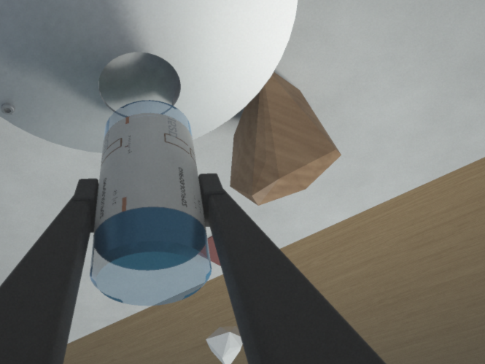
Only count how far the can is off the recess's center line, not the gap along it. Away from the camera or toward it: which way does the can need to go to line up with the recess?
toward
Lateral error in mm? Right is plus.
4.0 mm
